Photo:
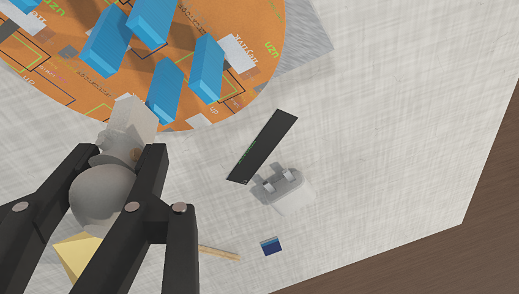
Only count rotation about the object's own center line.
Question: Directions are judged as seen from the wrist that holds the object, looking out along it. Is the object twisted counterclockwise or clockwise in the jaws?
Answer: Counterclockwise
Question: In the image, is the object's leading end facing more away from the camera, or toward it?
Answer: Away
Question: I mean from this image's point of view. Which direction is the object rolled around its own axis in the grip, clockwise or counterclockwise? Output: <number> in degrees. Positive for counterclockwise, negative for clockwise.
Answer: +23.0
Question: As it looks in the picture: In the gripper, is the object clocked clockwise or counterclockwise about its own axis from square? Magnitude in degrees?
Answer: Counterclockwise, 23.0 degrees
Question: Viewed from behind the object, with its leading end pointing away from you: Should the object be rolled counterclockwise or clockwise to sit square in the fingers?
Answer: Clockwise
